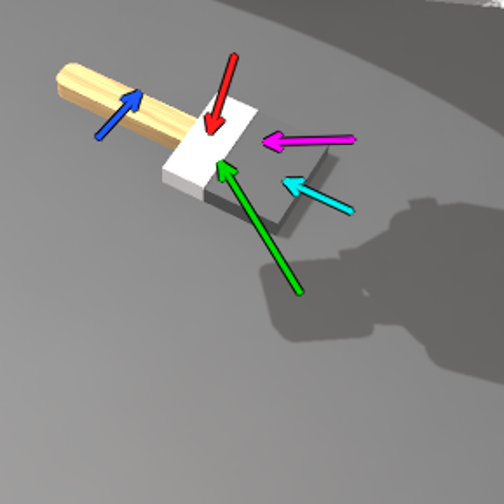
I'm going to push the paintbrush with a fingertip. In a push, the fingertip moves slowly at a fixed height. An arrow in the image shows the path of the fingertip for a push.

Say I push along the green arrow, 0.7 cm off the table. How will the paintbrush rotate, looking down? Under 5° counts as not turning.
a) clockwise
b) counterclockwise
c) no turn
b
